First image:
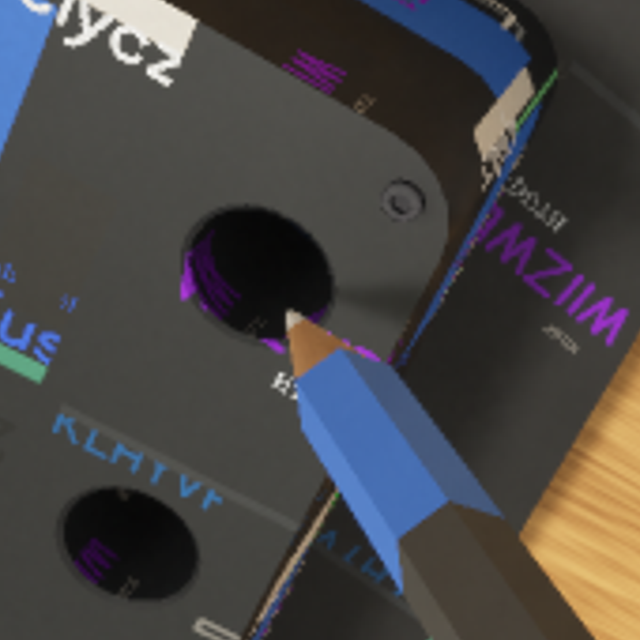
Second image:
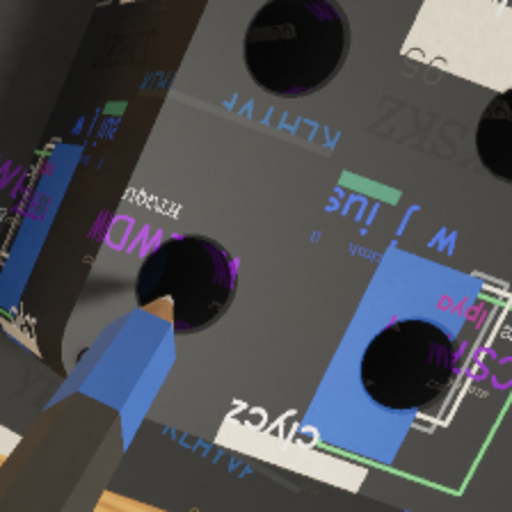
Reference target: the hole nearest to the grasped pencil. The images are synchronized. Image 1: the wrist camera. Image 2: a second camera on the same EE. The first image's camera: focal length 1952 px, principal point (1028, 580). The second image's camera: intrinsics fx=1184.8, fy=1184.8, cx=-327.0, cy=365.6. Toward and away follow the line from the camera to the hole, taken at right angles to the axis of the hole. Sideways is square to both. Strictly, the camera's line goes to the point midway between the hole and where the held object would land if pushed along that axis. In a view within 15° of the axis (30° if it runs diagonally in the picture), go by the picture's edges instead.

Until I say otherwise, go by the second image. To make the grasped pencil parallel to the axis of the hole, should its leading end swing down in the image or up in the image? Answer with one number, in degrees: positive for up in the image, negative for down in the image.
-17
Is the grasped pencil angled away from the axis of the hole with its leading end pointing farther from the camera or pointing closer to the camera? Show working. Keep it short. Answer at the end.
Leading end at (168, 298)
50 mm back along its center line: (90, 419)
If it were straight, that would be at (362, 381)
The difference has a component of 191.1 px closer to the camera
At about 9.22 px/mm, that's 191.1 / 9.22 = 20.7 mm
Its tail end leans asin(20.7 / 50) = 24° that way, so its leading end points farther from the camera
Answer: farther
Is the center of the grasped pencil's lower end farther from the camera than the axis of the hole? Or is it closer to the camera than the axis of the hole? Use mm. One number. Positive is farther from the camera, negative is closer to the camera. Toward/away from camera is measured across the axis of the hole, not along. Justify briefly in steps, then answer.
The second image: leading end at (168, 298), hole at (186, 285)
The first image: leading end at (291, 315), hole at (258, 277)
Let g be the gap along the axis, d the offset away from the second image's camera, and s the offset downward in the second image
s ≈ 2.7 mm
In the second image it looks -1.4 mm out along the axis: 0.41 g + 0.91 d - 0.02 s = -1.4
In the first image it looks 4.4 mm across the axis (right is positive): -0.98 d - 0.2 s = 4.4
Solving: g = 7.9 mm, d = -5.0 mm
Answer: -5.0
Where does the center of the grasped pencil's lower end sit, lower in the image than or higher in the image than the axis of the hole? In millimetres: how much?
2.7 mm lower
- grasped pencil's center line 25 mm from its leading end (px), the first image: (357, 413)
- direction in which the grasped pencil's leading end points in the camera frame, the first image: [-0.51, -0.44, 0.74]
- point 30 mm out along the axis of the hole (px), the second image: (284, 322)
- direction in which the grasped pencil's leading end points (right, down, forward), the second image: [0.51, -0.31, 0.81]
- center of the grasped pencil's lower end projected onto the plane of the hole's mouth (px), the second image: (147, 289)
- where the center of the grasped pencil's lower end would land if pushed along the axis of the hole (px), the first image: (317, 283)
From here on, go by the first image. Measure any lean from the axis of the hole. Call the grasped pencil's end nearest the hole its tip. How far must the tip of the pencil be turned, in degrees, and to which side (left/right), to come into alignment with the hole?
31 degrees, right
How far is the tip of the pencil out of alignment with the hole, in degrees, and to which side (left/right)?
31 degrees, left
